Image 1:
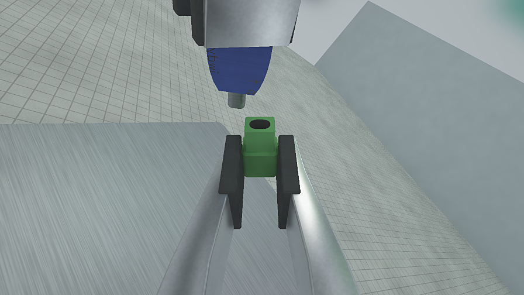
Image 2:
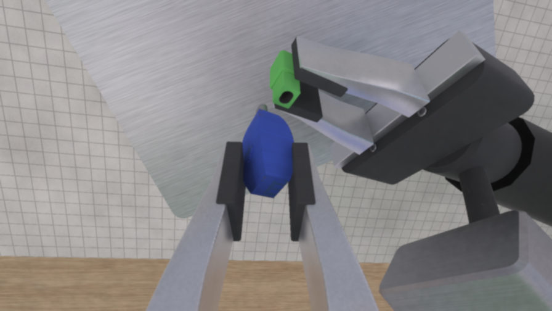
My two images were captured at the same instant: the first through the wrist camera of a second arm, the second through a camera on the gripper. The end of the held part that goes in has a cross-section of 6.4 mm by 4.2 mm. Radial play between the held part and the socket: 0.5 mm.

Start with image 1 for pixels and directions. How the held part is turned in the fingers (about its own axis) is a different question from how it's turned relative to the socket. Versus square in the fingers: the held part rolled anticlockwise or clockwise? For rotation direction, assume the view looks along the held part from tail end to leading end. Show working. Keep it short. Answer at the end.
Across its leading end, its midline runs from [227, 104] to [244, 106]
Square in the fingers, that would run from [228, 106] to [244, 103]
So it's rolled about 27° clockwise
Final answer: Clockwise
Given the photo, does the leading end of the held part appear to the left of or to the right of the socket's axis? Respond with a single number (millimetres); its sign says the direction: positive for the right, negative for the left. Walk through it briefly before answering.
Leading end at [236, 105], socket at [259, 124]
Gap along the axis ≈ 2.8 mm
Pushed straight in, it lands at [236, 111]
Its miss has a component of 22.3 px to the left
Scale that way ≈ 2.71 px/mm
Offset = 22.3 / 2.71 = 8.2 mm
Final answer: -8.2
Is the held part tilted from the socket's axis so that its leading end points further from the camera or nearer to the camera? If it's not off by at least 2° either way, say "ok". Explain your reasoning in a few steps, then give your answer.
If it were straight, the held part would be seen about 56° from end-on
It's seen about 52° from end-on
Its tail end leans 56 - 52 = 4° nearer to the camera, so its leading end points further from the camera
Final answer: Further
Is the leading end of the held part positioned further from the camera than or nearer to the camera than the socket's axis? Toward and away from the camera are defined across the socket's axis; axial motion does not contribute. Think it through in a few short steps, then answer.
Image 1: leading end at [236, 105], socket at [259, 124]
Image 2: leading end at [261, 109], socket at [286, 97]
Let g be the gap along the axis, d the offset away from image 1's camera, and s the offset to the right in image 1
s ≈ -8.2 mm
In image 1 it looks 7.1 mm out along the axis: 0.78 g + 0.63 d + 0.04 s = 7.1
In image 2 it looks -11.1 mm across the axis (right is positive): -0.9 d + 0.43 s = -11.1
Solving: g = 2.7 mm, d = 8.4 mm
Final answer: Further
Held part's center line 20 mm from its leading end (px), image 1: [240, 54]
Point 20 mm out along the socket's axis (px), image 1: [259, 72]
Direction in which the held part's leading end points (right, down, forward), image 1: [-0.14, 0.67, 0.73]
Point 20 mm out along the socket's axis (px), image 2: [287, 132]
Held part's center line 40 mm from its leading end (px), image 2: [269, 182]
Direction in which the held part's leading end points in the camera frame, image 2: [-0.10, -0.75, 0.65]
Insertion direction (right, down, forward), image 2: [0.01, -0.82, 0.58]
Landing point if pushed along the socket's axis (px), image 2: [261, 104]
